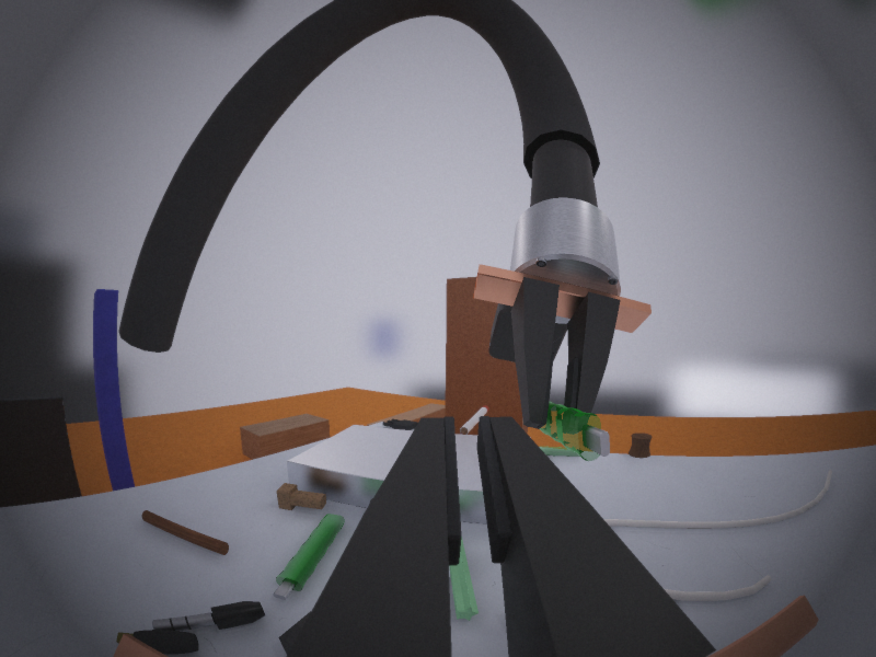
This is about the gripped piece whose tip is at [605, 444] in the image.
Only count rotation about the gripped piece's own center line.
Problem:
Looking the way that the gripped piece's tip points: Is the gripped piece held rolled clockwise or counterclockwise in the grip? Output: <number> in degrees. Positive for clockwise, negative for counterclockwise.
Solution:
19
